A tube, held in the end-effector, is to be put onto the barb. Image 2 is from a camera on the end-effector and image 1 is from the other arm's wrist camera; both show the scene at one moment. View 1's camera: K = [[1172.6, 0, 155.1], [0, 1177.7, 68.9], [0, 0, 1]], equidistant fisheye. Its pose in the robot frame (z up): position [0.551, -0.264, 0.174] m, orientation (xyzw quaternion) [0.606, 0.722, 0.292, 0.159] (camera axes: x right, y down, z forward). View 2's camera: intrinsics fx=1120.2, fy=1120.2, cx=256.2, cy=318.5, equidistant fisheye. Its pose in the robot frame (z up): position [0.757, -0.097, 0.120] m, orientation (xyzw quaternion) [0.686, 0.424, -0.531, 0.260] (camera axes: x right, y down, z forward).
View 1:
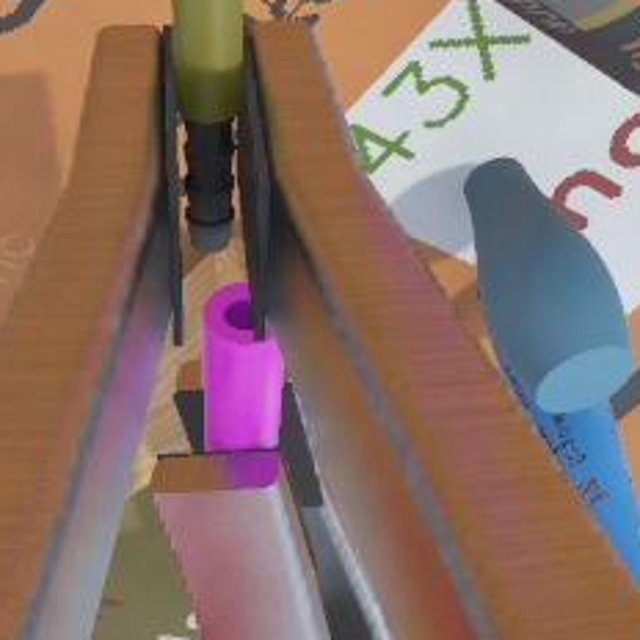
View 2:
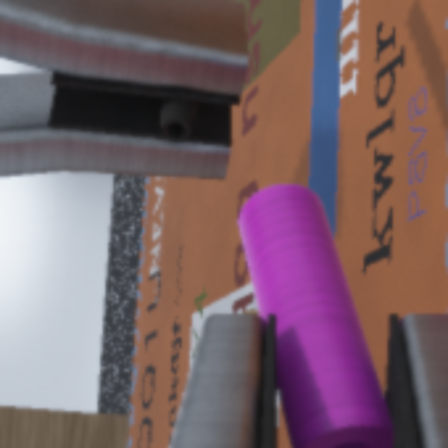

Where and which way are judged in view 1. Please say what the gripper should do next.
Tilt the tube's back end 11 degrees toward the viewer, pivoting on its leading end. Shift the tube 4 mm to the left and 16 mm toward the viewer. Then guide it straight on.
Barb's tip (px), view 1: (210, 241)
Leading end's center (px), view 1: (244, 312)
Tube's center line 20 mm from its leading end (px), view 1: (242, 395)
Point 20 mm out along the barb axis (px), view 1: (211, 368)
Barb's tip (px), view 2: (176, 130)
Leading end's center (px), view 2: (281, 216)
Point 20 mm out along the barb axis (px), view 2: (164, 209)
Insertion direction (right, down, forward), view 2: [0.03, -0.69, 0.72]
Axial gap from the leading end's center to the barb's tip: 24 mm
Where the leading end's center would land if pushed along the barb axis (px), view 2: (282, 118)
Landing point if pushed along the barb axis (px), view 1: (246, 165)
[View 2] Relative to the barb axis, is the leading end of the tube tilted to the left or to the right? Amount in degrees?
11 degrees left
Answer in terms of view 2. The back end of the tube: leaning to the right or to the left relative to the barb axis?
Right
